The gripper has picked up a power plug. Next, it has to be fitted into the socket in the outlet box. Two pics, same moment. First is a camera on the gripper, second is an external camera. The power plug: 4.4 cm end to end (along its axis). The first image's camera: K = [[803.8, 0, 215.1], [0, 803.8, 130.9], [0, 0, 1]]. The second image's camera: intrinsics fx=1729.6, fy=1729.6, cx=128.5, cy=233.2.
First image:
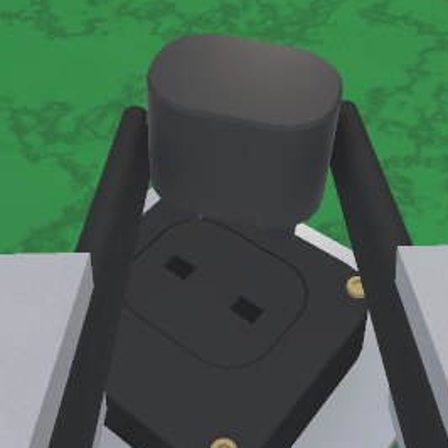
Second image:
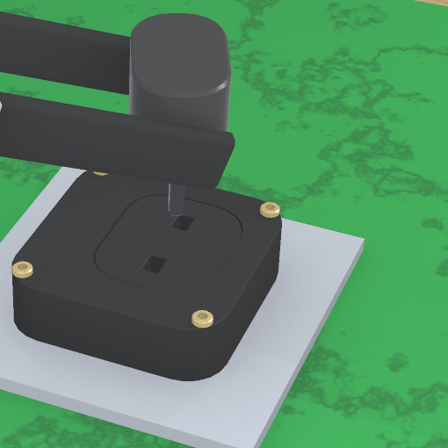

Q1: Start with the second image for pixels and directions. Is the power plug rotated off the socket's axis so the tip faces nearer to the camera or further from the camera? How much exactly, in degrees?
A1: 4 degrees further
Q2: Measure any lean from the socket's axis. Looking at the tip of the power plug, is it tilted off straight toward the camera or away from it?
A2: Away
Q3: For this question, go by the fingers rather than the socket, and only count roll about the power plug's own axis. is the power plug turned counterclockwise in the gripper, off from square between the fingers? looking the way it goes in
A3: no
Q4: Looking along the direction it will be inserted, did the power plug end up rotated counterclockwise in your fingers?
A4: No
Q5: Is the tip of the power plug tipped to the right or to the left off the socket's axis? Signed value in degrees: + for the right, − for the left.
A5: -1
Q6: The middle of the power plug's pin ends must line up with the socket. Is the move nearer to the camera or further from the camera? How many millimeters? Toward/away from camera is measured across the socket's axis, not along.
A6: 6.1 mm further
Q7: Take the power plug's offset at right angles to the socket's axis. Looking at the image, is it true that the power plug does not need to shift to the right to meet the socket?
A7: Yes
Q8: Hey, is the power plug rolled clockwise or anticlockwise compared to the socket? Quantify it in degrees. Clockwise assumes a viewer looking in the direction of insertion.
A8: 24 degrees anticlockwise
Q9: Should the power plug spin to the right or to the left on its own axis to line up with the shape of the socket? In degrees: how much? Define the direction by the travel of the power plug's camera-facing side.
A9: 24 degrees left
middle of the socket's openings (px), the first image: (212, 287)
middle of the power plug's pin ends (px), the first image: (234, 224)
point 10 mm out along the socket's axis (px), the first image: (210, 262)
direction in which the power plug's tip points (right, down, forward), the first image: [-0.03, 0.73, 0.68]
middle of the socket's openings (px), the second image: (168, 242)
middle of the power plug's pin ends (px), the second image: (174, 183)
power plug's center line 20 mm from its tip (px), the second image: (176, 126)
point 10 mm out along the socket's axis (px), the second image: (169, 214)
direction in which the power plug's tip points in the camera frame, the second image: [-0.02, 0.76, 0.65]
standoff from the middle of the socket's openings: 24.9 mm
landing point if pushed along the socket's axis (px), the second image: (172, 255)
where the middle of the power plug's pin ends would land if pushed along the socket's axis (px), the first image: (236, 289)
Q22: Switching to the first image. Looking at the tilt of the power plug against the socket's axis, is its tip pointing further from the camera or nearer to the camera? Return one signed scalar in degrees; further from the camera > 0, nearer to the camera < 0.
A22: 1
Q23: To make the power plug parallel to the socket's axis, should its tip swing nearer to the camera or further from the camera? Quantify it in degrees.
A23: 1 degree nearer
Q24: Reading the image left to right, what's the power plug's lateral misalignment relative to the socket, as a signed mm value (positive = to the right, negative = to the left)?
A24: +6.1 mm
